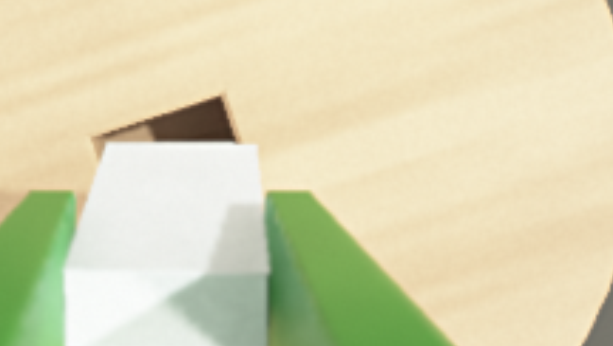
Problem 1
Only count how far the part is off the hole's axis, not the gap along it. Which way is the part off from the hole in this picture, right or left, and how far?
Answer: Right, 1.7 mm

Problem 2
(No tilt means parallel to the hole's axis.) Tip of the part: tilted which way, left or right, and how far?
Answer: 2° to the right

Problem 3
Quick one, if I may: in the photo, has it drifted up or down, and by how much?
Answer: Up, 3.2 mm

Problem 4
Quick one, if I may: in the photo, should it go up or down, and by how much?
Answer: Down, 3.2 mm

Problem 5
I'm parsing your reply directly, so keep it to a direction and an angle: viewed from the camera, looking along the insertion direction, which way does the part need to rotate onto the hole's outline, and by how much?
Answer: counterclockwise 18°
